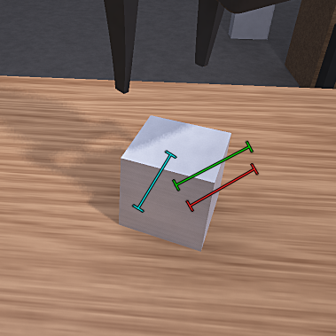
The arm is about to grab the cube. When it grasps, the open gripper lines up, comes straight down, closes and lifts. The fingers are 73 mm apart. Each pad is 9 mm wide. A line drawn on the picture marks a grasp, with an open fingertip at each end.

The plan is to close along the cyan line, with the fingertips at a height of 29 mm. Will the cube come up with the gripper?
Yes
